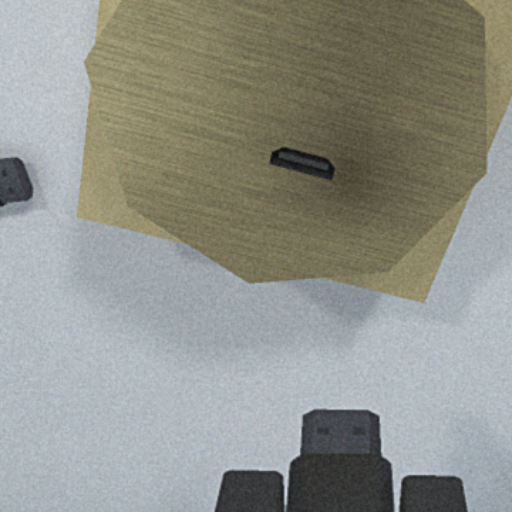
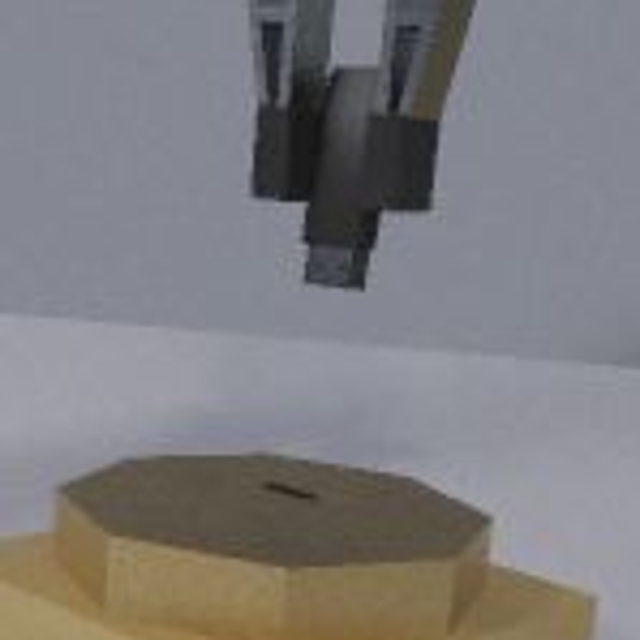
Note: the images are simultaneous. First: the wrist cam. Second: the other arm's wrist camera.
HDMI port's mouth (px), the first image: [303, 162]
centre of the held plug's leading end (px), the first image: [341, 415]
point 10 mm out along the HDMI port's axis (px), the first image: [299, 182]
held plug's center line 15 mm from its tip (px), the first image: [340, 501]
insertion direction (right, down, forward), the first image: [0.02, -0.42, 0.91]
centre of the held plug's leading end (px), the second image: [331, 286]
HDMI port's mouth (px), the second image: [289, 491]
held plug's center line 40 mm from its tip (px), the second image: [359, 106]
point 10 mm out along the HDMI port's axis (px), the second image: [293, 444]
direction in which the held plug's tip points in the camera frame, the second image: [-0.15, 0.98, 0.09]
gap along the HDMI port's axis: 39.6 mm
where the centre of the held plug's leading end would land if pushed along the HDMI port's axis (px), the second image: [315, 458]
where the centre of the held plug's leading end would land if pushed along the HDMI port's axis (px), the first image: [345, 285]

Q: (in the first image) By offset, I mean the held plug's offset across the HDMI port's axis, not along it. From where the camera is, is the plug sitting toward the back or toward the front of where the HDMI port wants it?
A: back

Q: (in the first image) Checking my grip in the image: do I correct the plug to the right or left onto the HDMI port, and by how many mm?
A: Left, 12.5 mm

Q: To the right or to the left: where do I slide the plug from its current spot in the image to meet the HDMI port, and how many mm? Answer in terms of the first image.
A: To the left, 12.5 mm

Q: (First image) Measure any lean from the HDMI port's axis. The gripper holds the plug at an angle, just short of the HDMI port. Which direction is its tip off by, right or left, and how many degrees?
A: Left, 2 degrees

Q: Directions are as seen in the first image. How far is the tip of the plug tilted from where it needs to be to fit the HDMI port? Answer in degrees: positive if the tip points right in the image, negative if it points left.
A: -2°

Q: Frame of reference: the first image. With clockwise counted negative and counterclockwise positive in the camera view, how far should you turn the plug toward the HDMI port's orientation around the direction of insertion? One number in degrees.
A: -15°

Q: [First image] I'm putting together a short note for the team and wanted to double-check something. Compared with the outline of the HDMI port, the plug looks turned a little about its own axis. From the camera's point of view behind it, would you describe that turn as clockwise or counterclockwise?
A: Counterclockwise

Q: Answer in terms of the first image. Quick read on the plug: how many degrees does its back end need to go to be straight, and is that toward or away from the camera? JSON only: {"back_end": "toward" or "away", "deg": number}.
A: {"back_end": "toward", "deg": 11}

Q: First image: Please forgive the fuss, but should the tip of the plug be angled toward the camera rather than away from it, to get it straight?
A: No

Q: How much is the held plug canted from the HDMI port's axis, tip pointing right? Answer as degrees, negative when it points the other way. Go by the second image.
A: -4

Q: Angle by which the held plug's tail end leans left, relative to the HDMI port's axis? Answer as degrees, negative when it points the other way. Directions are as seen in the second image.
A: -4

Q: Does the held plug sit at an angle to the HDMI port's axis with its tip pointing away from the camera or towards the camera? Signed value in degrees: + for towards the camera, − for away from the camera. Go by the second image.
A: 10

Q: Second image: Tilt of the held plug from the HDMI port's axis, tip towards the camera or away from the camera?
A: towards

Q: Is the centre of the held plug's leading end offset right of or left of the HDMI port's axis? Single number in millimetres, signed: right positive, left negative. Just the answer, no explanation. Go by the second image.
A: 5.1
